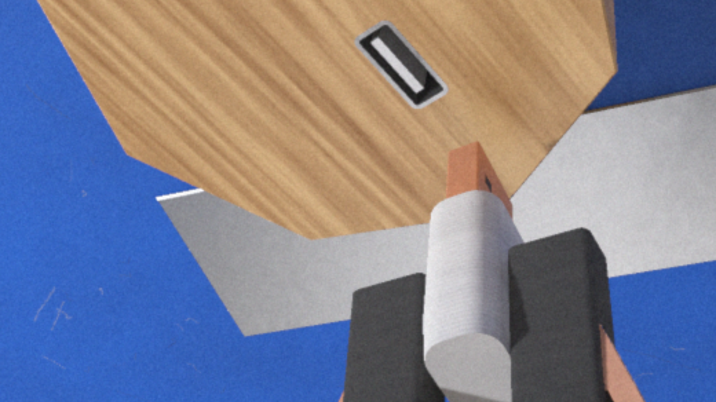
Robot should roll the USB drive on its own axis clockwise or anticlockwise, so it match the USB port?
anticlockwise

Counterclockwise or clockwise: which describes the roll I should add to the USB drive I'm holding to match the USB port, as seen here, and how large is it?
Counterclockwise, 13°.

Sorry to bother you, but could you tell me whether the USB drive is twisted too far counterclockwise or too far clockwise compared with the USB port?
Clockwise

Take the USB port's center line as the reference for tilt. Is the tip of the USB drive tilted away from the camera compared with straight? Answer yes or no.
yes

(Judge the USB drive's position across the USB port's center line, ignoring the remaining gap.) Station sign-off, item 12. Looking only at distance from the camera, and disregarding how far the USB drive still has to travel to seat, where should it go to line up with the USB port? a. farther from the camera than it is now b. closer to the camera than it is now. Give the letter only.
b

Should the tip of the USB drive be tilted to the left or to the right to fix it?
The tip should be tilted to the right.

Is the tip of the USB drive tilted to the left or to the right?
The tip is tilted to the left.

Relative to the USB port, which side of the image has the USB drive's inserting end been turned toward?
Left

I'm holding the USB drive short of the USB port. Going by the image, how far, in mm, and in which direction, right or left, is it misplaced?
13 mm, right
